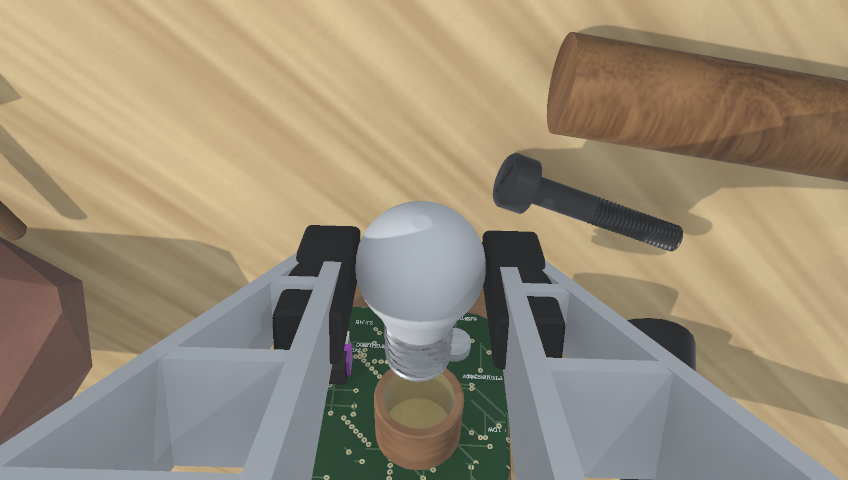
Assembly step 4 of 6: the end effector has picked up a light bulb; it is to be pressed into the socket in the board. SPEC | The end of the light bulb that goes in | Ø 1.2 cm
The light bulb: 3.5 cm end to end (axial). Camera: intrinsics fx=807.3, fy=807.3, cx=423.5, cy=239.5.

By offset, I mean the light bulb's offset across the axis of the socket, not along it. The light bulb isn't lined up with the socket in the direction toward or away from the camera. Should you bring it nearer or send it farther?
Nearer
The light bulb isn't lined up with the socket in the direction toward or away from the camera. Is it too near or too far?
Too far
